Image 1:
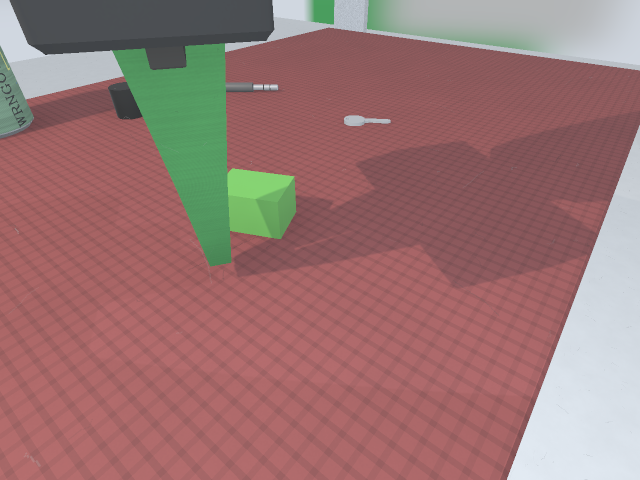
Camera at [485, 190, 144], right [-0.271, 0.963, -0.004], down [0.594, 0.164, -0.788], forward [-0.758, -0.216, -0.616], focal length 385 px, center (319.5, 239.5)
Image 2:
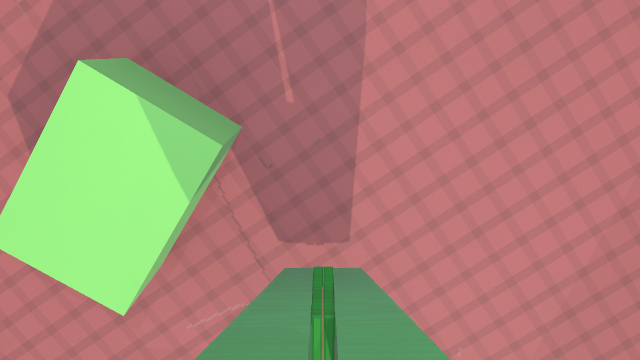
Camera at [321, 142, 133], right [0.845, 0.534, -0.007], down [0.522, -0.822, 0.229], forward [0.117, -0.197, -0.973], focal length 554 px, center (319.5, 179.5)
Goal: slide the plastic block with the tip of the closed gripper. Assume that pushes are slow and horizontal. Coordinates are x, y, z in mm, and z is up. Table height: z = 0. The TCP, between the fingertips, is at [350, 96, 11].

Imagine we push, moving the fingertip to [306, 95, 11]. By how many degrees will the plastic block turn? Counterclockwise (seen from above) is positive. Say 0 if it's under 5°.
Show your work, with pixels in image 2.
The push goes from [323, 286] to [159, 193].
In image 2, it goes mostly left.
The center of mass is at [125, 179].
The push's line passes through the center of mass.
Pushing left, through the center of mass, slides it with almost no turn.
Answer: 0
